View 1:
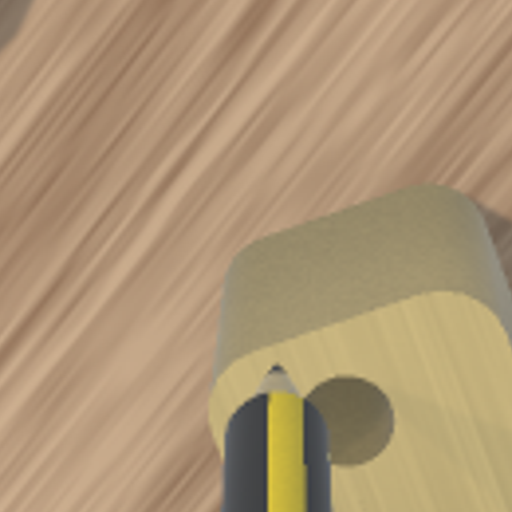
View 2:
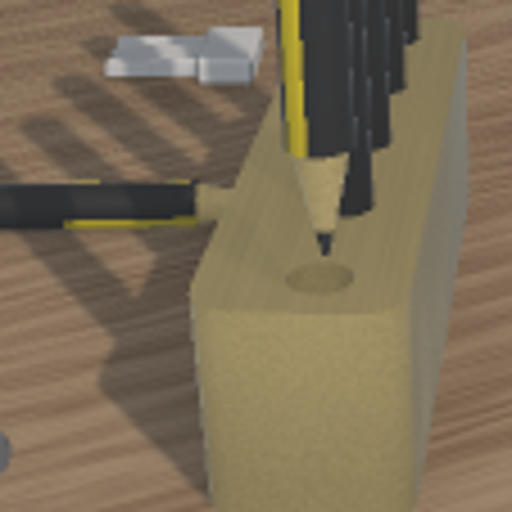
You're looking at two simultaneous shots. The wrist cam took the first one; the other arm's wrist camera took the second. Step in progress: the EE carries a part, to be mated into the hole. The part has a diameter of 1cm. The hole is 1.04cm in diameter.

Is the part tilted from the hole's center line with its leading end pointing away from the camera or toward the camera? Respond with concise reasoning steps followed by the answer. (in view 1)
If it were straight, the part would be seen about 21° from end-on
It's seen about 24° from end-on
Its rear end leans 24 - 21 = 3° away from the camera, so its leading end points toward the camera
So: Toward

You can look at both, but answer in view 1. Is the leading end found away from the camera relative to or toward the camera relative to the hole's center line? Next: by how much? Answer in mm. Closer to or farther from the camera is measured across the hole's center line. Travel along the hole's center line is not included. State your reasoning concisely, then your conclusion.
View 1: leading end at x=277, y=368, hole at x=346, y=421
View 2: leading end at x=325, y=254, hole at x=320, y=278
Let g be the gap along the axis, d the offset away from view 1's camera, and s the offset to the right in view 1
s ≈ -7.3 mm
In view 1 it looks -5.4 mm out along the axis: 0.38 g + 0.92 d + 0.03 s = -5.4
In view 2 it looks 3.4 mm out along the axis: 0.88 g + 0.41 d + 0.25 s = 3.4
Solving: g = 10.6 mm, d = -10.0 mm
So: Toward, 10.0 mm

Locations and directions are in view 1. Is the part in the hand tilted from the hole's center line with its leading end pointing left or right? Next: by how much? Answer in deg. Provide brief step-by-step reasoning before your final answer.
Leading end at x=277, y=368
20 mm back along its center line: x=276, y=454
If it were straight, that would be at x=272, y=447
The difference has a component of 4.2 px right
At about 10.64 px/mm, that's 4.2 / 10.64 = 0.4 mm
Its rear end leans asin(0.4 / 20) = 1° that way, so its leading end points left
So: Left, 1°
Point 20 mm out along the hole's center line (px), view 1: x=347, y=499
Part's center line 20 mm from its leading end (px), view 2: x=318, y=123
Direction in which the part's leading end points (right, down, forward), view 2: [0.04, 0.95, 0.32]
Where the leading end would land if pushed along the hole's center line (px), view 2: x=329, y=318
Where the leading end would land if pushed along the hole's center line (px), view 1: x=279, y=332

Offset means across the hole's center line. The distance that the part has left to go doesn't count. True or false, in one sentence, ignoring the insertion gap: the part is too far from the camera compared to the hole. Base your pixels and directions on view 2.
False, it is not too far from the camera.

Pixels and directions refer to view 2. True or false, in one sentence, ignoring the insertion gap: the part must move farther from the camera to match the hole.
True, it must move farther from the camera.
